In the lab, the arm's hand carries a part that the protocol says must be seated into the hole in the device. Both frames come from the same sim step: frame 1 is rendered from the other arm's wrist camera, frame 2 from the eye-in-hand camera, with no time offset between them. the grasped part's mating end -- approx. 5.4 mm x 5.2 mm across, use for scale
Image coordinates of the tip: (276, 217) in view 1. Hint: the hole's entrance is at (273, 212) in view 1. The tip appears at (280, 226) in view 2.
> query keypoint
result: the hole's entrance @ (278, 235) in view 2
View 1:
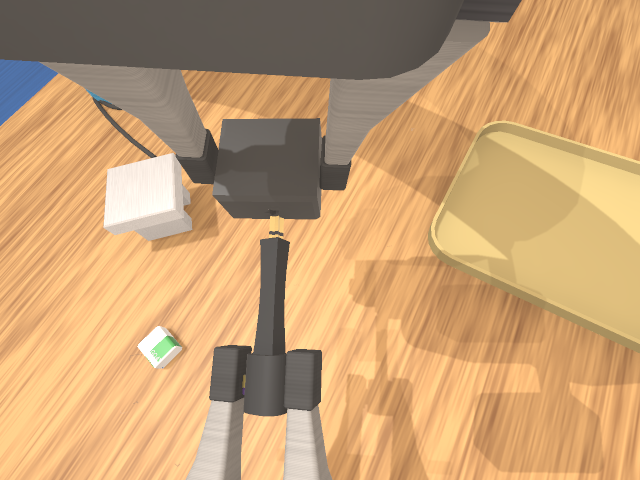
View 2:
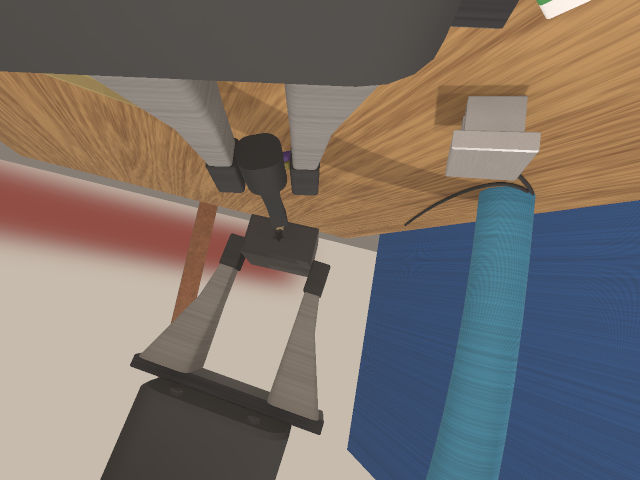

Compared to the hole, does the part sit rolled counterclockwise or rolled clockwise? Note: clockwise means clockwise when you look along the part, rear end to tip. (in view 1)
counterclockwise

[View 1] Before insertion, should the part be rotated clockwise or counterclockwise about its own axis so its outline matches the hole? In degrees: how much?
clockwise, 24°

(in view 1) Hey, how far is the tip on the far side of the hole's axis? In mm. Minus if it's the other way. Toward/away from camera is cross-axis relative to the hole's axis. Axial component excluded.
5.0

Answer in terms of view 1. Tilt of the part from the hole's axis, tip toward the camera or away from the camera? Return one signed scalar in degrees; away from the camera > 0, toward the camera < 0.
-1
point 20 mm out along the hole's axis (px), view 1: (269, 266)
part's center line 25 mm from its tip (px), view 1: (273, 284)
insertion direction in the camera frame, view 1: [0.03, -0.96, 0.28]
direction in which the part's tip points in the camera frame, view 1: [0.01, -0.96, 0.26]
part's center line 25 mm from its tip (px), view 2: (274, 205)
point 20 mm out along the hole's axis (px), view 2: (274, 222)
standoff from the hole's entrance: 0.2 mm
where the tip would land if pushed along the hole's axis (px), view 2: (280, 226)
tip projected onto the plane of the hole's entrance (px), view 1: (276, 217)

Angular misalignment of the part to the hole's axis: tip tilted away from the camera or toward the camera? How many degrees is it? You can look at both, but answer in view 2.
toward, 2°
